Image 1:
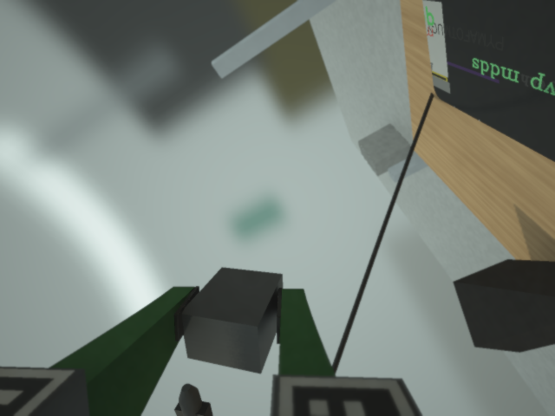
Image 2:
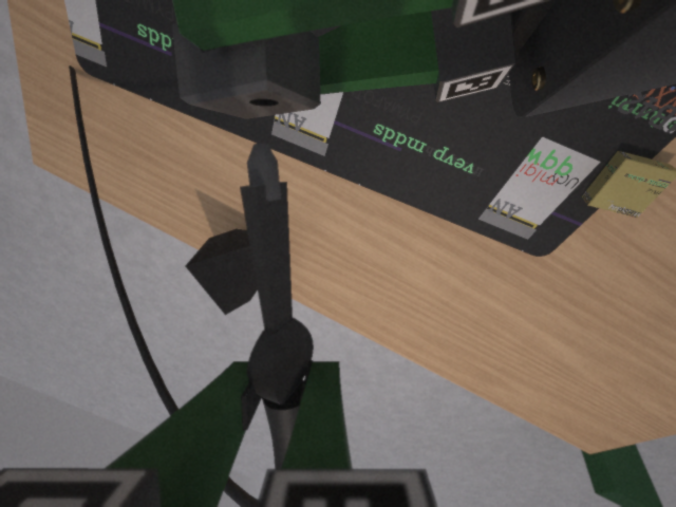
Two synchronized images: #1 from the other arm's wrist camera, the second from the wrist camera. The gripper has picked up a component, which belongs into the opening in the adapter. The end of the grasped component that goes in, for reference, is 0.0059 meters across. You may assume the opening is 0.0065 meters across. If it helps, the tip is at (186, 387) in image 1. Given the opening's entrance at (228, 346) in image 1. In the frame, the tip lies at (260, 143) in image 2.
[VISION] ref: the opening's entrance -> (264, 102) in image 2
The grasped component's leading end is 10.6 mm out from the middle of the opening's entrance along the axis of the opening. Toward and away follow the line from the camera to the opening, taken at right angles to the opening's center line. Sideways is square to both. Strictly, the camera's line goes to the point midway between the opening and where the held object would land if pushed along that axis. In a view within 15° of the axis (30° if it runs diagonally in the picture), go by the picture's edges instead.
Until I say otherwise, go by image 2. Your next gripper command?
Tilt the component's tail end 2° to the left and 6° nearer to the camera, pivoting on its tip. Shift the component 1.3 mm to the right and 13.4 mm further from the camera. Then guide it straight in.

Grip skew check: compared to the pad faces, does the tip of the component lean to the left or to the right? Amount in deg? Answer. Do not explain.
2° left
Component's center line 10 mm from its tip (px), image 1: (194, 411)
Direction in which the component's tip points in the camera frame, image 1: [-0.14, -0.94, -0.30]
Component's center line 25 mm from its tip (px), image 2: (273, 266)
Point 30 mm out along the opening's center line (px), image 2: (272, 234)
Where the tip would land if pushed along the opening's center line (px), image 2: (256, 84)
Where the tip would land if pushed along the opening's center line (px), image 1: (180, 358)

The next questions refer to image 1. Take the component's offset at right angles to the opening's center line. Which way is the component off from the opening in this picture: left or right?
left

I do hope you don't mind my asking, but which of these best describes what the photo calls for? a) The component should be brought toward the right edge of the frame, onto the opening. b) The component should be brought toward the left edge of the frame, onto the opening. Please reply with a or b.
a
